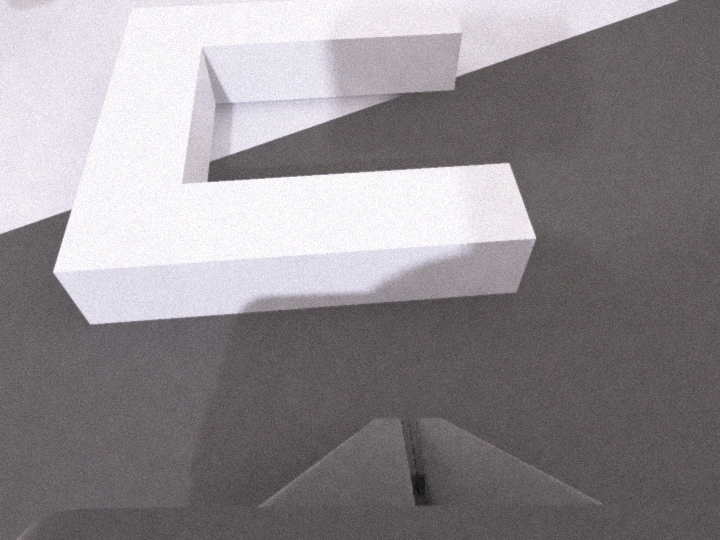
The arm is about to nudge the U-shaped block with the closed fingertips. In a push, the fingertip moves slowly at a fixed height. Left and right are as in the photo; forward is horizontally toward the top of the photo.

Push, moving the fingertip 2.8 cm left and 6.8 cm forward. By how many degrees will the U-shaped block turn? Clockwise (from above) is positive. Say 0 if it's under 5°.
0
